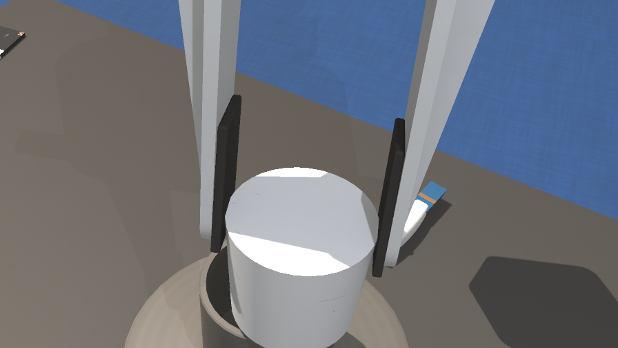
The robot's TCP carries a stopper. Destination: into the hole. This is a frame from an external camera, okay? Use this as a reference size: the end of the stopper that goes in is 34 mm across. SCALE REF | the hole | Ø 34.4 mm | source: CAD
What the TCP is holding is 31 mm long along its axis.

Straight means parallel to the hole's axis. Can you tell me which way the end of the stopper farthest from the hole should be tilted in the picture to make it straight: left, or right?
Left

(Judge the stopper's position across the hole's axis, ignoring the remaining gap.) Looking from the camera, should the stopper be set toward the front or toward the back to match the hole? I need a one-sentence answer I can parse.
It should be set toward the back.

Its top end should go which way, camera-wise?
Toward the camera.

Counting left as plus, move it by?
6.1 mm
